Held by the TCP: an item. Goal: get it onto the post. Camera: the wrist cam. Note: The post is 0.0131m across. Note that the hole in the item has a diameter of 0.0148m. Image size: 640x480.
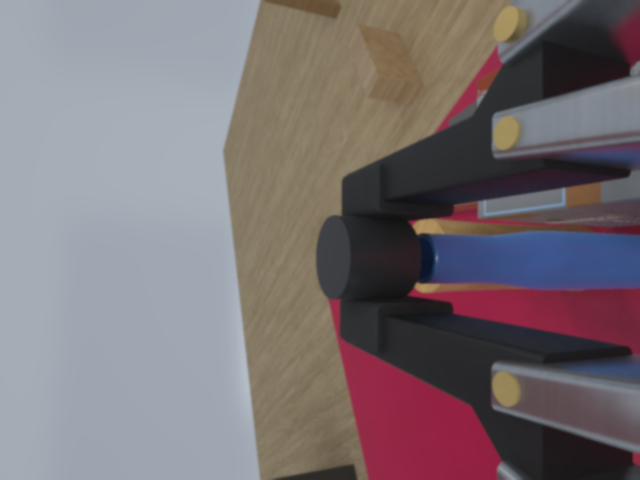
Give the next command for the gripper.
It's lined up and straight, so slide it straight on.
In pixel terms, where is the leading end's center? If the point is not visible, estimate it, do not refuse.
(399, 258)
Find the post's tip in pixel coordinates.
(421, 258)
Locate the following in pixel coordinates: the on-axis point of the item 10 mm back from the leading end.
(363, 257)
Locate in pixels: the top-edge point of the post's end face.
(421, 232)
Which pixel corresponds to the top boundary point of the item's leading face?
(399, 218)
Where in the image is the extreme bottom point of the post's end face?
(420, 284)
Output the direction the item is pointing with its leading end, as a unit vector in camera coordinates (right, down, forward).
[0.92, 0.03, 0.40]
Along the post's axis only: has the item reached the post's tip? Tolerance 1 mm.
no
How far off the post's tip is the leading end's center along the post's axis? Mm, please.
6.6 mm
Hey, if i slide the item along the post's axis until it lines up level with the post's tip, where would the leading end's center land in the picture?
(421, 258)
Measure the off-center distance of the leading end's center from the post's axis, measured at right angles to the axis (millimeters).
0.1 mm
